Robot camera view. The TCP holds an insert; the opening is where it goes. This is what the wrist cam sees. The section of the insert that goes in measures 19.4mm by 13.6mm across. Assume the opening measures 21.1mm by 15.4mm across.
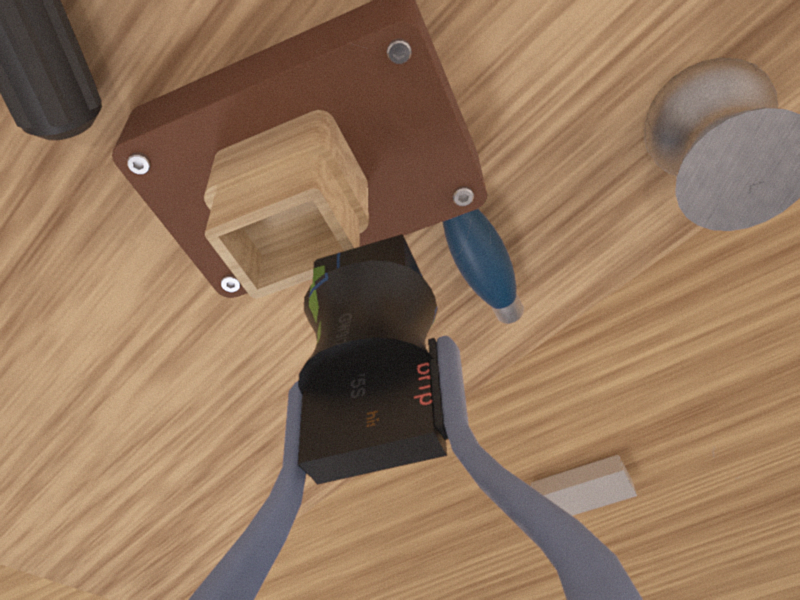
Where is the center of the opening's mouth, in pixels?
(283, 246)
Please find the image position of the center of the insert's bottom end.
(370, 268)
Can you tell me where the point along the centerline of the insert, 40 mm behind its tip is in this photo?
(372, 430)
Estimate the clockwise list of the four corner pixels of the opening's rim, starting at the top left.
(217, 236), (312, 199), (347, 256), (257, 289)
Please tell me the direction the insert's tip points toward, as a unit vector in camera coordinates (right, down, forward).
[-0.04, -0.72, 0.69]
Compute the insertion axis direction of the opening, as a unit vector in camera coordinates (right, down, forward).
[-0.04, -0.66, 0.75]
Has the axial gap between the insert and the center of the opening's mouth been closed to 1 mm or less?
yes
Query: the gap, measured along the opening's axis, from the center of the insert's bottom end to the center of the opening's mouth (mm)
0.9 mm
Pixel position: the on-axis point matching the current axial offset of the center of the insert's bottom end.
(283, 249)
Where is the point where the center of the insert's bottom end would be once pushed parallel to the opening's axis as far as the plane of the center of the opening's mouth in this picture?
(370, 265)
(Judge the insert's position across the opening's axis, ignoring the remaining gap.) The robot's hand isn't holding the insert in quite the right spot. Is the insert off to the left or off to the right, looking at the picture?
It's off to the right.
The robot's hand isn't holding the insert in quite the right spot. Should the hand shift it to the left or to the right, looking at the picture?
It should shift it to the left.
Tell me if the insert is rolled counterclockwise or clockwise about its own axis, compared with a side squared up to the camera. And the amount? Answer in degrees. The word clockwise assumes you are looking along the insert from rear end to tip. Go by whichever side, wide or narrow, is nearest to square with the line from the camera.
counterclockwise, 20.6°
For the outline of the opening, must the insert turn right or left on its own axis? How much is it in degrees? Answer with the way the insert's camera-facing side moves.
left, 3.3°
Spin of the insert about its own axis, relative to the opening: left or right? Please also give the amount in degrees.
right, 3.3°
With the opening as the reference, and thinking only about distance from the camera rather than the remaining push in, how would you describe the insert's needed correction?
Closer to the camera
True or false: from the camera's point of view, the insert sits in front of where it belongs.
False
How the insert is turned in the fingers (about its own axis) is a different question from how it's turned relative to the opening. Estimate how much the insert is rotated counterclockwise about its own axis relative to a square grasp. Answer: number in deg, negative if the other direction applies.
-4.0
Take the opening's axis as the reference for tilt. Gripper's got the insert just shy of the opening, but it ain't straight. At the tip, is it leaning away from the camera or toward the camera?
Toward
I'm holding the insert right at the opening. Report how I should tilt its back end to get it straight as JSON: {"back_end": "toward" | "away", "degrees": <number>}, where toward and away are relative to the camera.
{"back_end": "toward", "degrees": 4.5}
